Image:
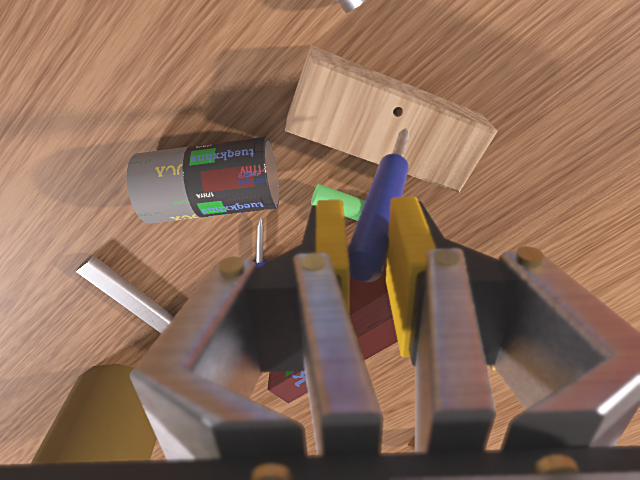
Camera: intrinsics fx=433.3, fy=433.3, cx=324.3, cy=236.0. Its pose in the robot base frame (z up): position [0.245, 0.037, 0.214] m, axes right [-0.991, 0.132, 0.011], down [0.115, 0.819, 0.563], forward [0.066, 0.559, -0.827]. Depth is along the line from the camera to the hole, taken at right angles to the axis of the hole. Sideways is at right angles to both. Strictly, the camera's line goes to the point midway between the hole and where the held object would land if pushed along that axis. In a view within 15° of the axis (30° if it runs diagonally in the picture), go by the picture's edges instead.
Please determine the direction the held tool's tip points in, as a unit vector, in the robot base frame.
[-0.28, -0.03, -0.96]
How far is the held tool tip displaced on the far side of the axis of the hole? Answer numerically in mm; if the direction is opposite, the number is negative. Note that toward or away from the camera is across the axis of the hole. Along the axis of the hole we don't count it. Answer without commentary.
0.0
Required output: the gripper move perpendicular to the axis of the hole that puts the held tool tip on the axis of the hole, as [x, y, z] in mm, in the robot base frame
[0.0, -0.1, 0.0]
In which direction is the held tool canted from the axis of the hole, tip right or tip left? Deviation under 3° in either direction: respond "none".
right
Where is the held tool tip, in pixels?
(405, 128)
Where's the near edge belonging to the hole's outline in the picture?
(396, 107)
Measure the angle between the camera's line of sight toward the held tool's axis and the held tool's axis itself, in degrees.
24°
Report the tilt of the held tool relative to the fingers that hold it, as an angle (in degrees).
17°
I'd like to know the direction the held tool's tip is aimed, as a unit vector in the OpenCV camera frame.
[0.27, -0.59, 0.76]
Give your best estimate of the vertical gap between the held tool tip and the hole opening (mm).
19.1 mm
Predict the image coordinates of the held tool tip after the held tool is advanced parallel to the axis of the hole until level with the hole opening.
(398, 111)
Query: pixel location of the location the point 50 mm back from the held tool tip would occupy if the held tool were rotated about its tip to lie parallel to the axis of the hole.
(435, 192)
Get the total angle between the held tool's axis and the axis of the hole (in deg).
17°
